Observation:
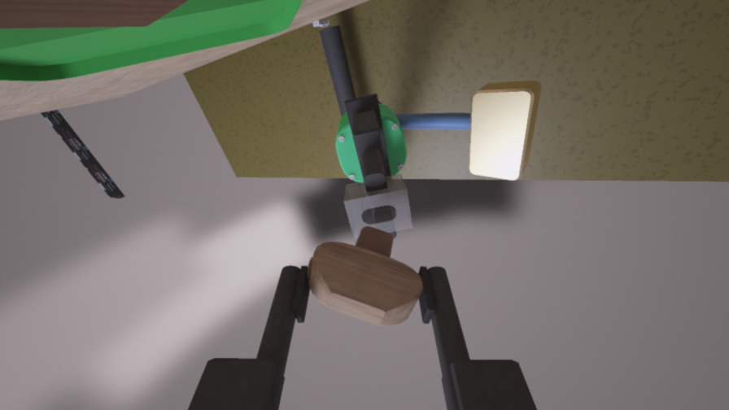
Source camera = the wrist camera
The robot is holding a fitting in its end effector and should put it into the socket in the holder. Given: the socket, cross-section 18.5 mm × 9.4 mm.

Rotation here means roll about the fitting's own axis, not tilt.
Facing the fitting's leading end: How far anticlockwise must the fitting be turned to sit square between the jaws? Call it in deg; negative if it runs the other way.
-14
